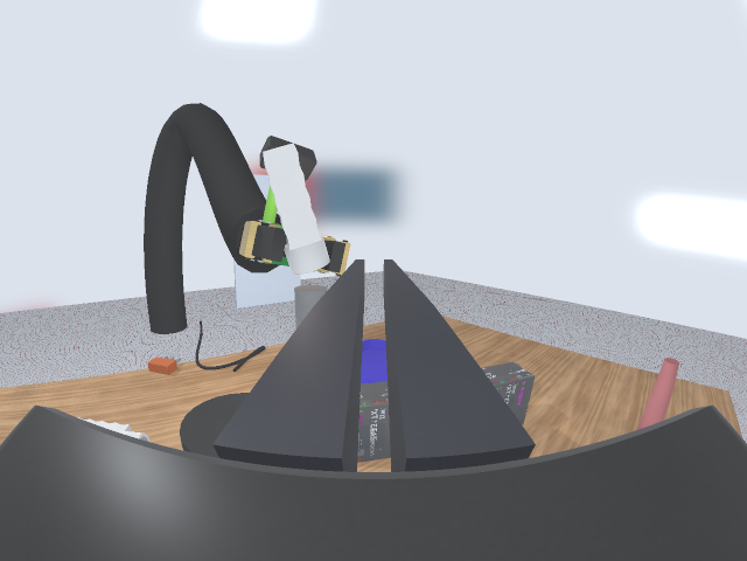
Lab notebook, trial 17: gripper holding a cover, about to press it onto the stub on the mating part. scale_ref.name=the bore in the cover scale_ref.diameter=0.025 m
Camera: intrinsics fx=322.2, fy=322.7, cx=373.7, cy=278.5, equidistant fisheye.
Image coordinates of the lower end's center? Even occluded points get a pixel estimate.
[310, 266]
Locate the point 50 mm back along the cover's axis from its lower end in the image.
[291, 202]
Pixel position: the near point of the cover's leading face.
[311, 271]
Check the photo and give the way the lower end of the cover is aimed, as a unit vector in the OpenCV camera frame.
[0.23, 0.91, 0.34]
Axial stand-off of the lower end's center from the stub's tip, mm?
16 mm
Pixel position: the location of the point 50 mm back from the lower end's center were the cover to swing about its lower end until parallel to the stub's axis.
[311, 200]
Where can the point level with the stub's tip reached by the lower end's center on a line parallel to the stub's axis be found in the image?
[310, 286]
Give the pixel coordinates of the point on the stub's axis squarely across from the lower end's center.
[310, 267]
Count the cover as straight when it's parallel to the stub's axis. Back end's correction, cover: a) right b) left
a
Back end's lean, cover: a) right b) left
b
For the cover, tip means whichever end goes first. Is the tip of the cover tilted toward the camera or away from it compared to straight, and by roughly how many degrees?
Away from the camera, 7°
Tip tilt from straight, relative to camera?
7° away from the camera.
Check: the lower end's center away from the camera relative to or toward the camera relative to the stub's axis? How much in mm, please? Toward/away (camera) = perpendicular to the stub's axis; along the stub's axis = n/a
Can't tell exactly from this view: probably between 3 mm toward and 16 mm away. A closer look or another angle would help.
